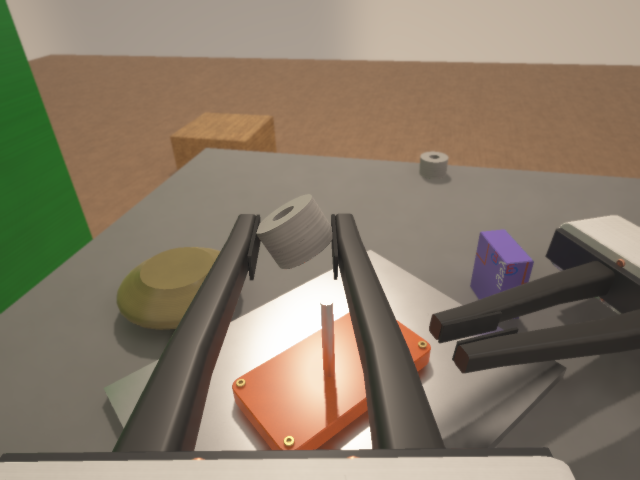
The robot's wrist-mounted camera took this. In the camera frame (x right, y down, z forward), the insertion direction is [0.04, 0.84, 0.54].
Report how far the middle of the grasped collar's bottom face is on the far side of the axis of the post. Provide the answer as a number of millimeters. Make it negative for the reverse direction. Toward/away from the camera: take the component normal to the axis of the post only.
0
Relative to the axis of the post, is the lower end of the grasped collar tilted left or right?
Right
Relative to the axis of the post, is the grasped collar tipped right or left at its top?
Left
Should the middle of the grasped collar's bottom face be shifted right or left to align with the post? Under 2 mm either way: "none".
Right
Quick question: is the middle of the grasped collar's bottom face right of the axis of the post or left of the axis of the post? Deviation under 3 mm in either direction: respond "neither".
Left
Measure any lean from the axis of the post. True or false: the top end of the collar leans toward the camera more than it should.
False
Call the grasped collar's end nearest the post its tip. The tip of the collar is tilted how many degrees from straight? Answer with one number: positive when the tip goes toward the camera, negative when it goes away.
+12°
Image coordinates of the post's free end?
[326, 300]
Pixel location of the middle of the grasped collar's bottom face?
[306, 248]
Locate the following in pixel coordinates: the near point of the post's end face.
[327, 305]
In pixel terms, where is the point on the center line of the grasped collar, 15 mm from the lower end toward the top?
[289, 222]
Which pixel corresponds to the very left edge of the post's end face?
[320, 301]
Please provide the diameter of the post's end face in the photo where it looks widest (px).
13
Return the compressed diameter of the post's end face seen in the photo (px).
9
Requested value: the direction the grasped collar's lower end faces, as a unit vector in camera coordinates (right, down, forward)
[0.52, 0.80, 0.31]
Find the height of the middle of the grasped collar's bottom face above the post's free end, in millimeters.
32
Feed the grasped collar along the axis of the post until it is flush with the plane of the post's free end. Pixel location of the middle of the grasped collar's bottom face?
[310, 302]
